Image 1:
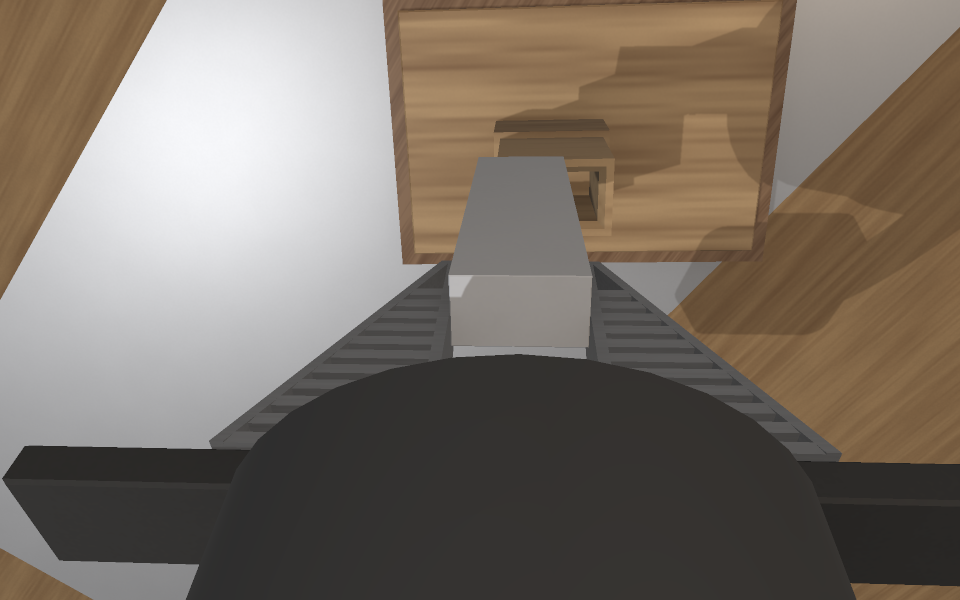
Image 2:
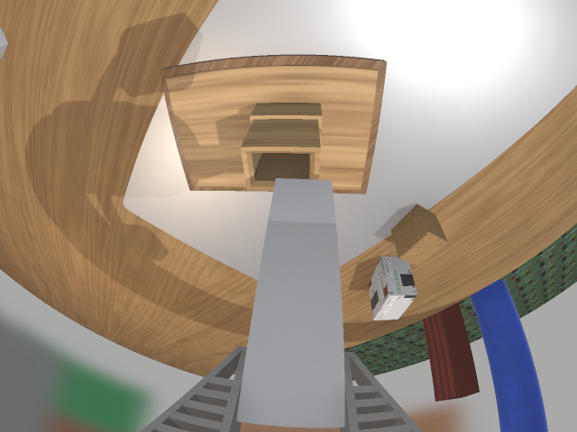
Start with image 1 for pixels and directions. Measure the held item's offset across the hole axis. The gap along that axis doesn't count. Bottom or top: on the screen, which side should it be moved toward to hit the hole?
bottom
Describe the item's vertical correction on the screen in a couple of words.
Move it down
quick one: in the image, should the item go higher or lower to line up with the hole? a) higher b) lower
b
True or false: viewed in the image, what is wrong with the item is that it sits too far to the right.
False
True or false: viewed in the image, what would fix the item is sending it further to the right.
True
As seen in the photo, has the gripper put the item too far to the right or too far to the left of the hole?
It has put it too far to the left.
